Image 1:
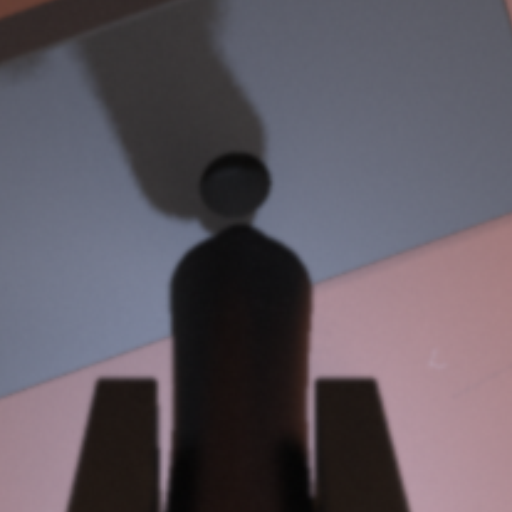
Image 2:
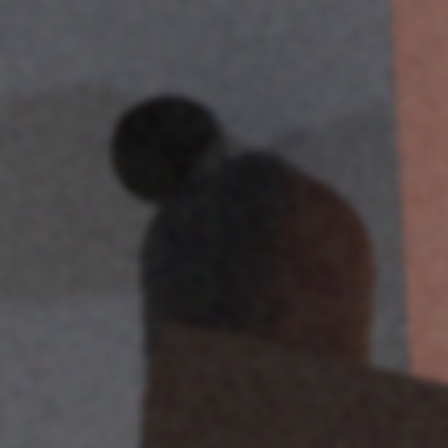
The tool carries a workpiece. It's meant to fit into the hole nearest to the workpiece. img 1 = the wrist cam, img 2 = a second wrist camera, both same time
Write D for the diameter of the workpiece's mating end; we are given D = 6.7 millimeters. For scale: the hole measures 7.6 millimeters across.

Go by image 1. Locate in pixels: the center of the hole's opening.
(235, 185)

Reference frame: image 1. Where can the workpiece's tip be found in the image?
(241, 245)

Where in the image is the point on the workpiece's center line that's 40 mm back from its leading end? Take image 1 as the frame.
(239, 478)

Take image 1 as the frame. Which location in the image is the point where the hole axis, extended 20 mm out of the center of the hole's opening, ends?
(269, 276)

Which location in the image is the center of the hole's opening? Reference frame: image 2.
(169, 151)

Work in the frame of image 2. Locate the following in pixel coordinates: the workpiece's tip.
(256, 185)

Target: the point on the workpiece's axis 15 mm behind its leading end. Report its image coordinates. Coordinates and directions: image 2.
(257, 315)

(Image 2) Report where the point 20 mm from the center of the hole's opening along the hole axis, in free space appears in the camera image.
(165, 269)

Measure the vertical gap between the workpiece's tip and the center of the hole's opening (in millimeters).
2.7 mm

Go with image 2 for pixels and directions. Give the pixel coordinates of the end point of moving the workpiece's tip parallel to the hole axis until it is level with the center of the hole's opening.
(255, 170)

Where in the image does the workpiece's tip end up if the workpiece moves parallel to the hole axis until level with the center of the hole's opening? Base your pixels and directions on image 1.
(237, 233)

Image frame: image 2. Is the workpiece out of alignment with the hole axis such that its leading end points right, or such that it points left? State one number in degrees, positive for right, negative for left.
1

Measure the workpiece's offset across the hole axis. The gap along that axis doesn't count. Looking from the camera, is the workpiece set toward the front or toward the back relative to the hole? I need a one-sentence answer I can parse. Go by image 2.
It is set toward the back.

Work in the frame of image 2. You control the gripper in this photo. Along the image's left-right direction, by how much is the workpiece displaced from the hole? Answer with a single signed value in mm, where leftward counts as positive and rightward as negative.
-5.5 mm

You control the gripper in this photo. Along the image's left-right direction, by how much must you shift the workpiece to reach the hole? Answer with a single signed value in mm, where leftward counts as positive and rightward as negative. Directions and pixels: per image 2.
+5.5 mm

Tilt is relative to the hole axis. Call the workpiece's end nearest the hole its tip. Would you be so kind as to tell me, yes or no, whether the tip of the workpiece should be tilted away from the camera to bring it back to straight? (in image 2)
Yes

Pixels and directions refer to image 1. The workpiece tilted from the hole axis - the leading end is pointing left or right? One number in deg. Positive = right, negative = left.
10

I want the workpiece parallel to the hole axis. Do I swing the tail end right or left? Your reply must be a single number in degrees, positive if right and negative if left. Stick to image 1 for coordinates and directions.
10
